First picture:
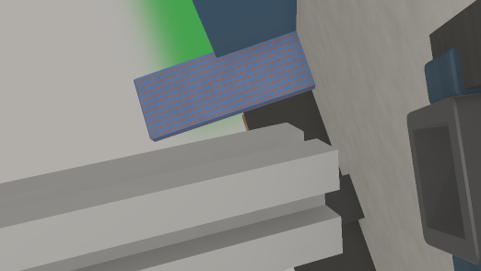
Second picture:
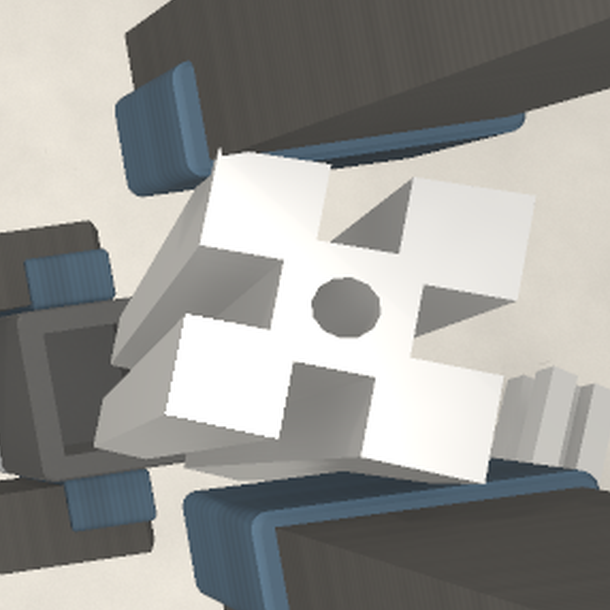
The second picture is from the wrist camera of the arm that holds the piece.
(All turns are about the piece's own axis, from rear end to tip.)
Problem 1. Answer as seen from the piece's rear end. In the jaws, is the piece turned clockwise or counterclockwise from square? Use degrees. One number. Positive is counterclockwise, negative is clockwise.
-20.4
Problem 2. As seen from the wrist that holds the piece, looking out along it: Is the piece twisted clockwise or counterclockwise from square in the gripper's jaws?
clockwise
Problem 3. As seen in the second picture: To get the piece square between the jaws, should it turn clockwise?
no
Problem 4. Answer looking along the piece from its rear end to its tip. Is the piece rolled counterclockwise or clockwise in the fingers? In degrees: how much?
clockwise, 20.4 degrees
